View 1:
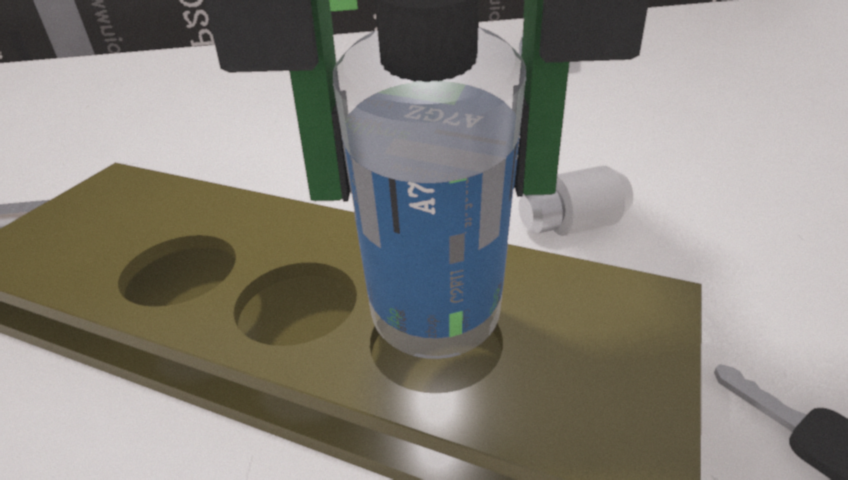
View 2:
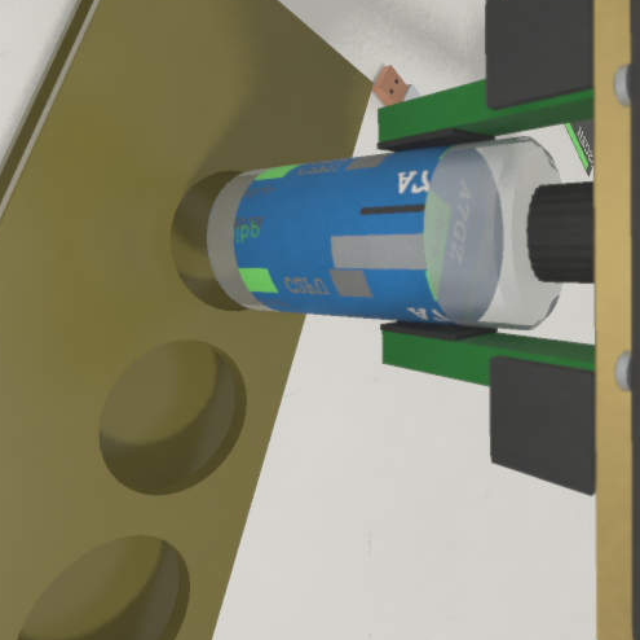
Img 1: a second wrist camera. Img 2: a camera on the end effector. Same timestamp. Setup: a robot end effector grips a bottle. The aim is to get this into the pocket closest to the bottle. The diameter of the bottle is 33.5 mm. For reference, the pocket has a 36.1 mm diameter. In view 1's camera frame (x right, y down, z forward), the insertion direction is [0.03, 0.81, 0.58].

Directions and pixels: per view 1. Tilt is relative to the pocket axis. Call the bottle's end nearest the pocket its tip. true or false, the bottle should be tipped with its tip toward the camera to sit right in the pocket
true
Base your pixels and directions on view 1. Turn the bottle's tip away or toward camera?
toward
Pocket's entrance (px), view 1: x=436, y=339
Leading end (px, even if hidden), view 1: x=435, y=307
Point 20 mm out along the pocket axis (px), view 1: x=434, y=283
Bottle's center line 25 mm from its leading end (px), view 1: x=433, y=240
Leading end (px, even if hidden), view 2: x=259, y=240
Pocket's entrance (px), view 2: x=238, y=241
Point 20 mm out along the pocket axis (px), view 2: x=285, y=239
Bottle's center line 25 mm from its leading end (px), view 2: x=339, y=238
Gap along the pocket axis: 10.8 mm
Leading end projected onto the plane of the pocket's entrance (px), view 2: x=235, y=241
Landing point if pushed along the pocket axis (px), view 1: x=436, y=336
